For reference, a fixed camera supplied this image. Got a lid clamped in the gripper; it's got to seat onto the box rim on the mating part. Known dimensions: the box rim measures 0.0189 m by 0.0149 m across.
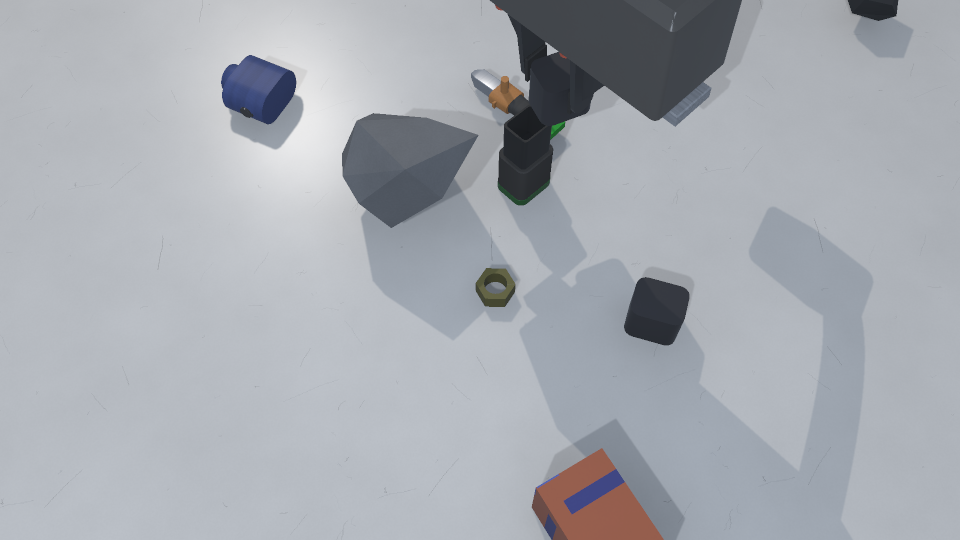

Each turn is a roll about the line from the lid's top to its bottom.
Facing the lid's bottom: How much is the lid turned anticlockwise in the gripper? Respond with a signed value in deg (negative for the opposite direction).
20

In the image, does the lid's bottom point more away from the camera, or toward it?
Away

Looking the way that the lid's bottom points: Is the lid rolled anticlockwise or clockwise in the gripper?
Clockwise

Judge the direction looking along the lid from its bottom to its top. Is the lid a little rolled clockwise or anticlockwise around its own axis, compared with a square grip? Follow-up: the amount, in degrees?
Anticlockwise, 20°
